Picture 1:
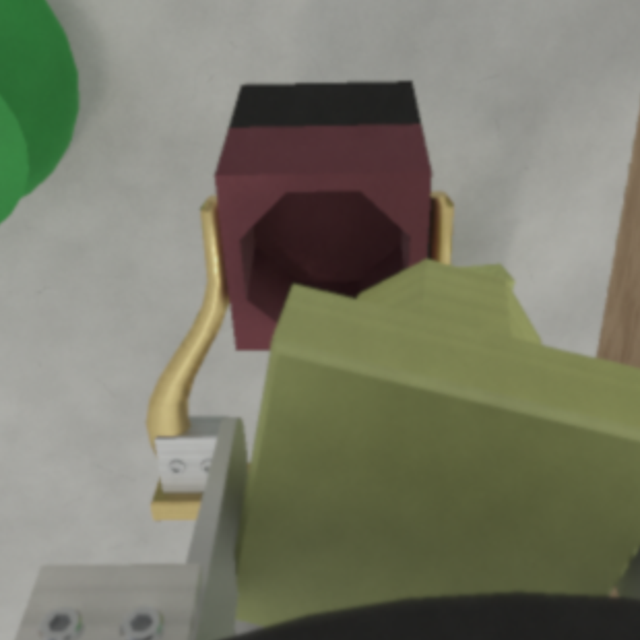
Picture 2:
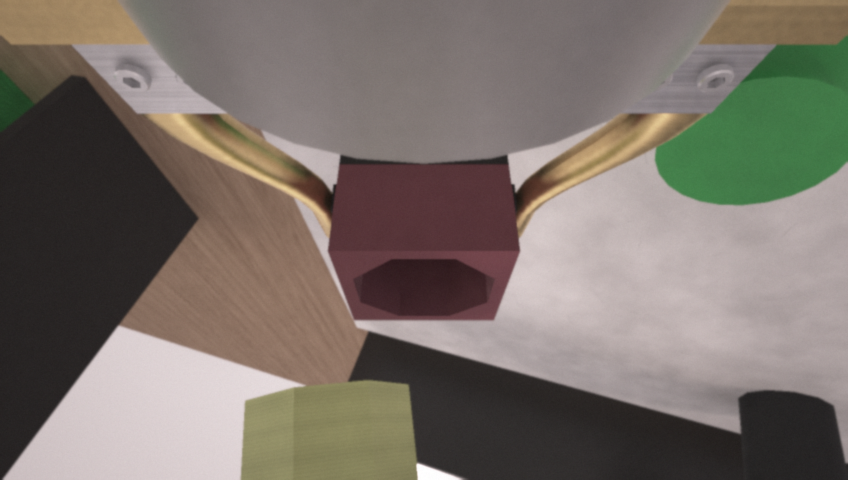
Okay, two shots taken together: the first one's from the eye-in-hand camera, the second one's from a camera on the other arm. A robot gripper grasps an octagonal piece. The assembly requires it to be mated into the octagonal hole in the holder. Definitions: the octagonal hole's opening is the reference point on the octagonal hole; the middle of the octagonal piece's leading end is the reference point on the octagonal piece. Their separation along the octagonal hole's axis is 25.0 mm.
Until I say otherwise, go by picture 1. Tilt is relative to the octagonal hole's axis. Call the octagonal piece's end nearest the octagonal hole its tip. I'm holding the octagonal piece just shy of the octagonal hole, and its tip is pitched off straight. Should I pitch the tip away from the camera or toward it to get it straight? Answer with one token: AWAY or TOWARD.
TOWARD
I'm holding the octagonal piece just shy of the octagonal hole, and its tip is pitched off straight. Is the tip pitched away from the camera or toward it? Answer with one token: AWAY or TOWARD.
AWAY
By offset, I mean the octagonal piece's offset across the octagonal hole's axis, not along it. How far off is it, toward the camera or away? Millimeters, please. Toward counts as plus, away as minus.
-2.9 mm
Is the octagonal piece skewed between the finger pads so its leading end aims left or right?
Right
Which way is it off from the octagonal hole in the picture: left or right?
Right
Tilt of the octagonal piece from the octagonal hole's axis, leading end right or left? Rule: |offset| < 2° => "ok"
Right
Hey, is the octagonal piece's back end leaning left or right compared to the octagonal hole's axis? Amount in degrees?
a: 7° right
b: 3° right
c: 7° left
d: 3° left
c
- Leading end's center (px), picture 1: (439, 349)
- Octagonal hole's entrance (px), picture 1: (325, 269)
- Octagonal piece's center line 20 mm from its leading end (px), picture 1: (435, 418)
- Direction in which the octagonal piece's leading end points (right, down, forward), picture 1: [0.14, -0.57, 0.81]
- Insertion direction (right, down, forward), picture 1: [0.01, -0.63, 0.77]
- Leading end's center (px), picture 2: (329, 397)
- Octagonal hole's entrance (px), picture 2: (423, 291)
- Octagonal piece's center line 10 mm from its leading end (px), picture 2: (330, 449)
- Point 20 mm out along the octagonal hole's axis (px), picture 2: (423, 375)
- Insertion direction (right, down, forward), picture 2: [0.00, -0.85, 0.52]
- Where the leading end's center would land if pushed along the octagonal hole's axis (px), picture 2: (341, 288)
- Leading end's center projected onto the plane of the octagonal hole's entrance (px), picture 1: (426, 273)
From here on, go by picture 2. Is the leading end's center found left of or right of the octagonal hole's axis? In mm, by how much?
19.9 mm left
